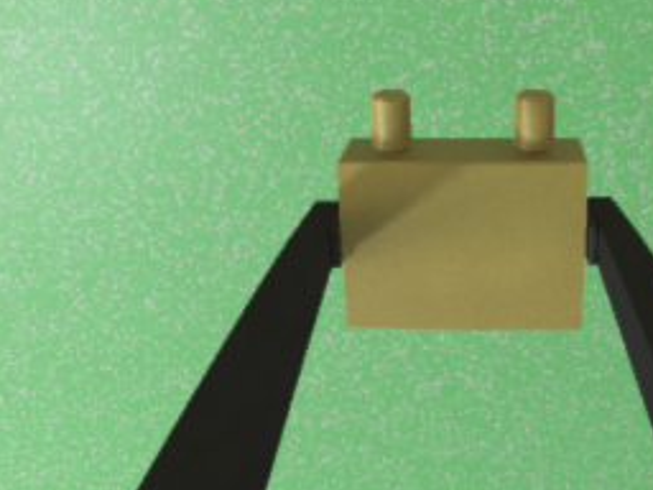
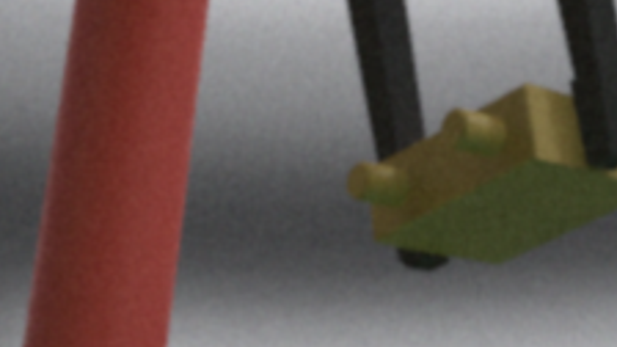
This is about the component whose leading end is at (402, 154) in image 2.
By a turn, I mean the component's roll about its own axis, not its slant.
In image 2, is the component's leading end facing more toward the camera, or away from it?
Toward
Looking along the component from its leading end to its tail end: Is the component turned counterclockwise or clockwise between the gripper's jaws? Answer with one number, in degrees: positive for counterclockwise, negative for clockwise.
-2.5
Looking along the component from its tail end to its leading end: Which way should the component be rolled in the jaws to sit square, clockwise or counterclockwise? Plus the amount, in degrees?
Clockwise, 2.5 degrees
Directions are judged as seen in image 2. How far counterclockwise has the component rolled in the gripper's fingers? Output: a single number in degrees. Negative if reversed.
-2.5
